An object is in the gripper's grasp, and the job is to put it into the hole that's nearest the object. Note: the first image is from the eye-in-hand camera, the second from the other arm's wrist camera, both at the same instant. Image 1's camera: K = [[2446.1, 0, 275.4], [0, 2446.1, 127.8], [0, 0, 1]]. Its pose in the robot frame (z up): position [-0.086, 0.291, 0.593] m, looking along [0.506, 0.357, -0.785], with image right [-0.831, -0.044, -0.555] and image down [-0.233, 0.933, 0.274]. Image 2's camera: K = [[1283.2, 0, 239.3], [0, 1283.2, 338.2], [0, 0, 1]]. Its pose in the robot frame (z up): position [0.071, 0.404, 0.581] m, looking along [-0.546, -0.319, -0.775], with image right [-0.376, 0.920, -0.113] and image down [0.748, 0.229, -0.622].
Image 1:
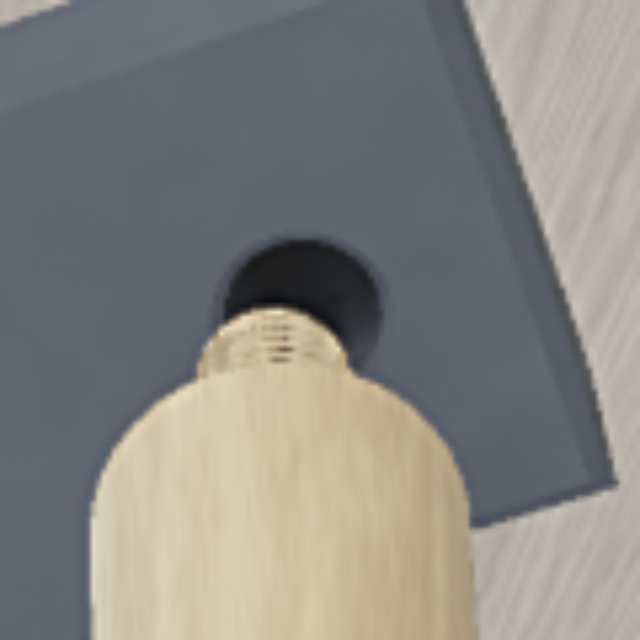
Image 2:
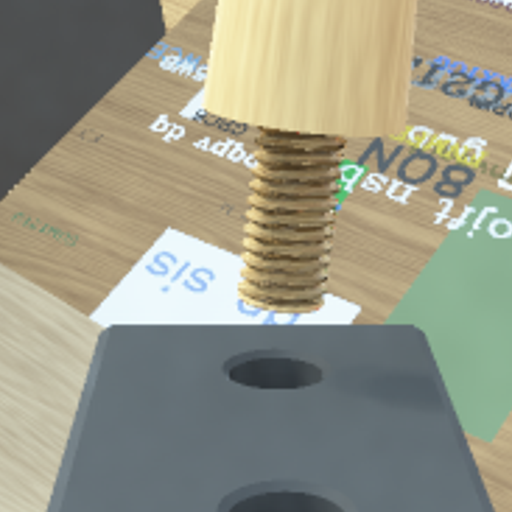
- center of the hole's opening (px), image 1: (302,319)
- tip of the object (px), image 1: (272,376)
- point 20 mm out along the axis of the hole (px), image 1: (291,430)
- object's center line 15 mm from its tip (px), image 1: (278,489)
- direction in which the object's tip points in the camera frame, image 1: [-0.02, -0.34, 0.94]
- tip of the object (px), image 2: (280,301)
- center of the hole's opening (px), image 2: (276,368)
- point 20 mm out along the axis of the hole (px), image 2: (278,195)
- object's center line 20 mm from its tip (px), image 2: (303,119)
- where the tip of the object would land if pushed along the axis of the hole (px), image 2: (279,374)
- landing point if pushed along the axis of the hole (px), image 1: (278,331)

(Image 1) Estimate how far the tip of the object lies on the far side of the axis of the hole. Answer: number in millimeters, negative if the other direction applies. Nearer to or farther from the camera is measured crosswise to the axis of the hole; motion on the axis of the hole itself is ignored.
1

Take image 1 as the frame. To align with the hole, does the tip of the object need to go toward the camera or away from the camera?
toward

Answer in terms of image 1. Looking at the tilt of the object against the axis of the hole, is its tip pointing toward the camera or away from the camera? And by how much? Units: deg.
toward, 5°
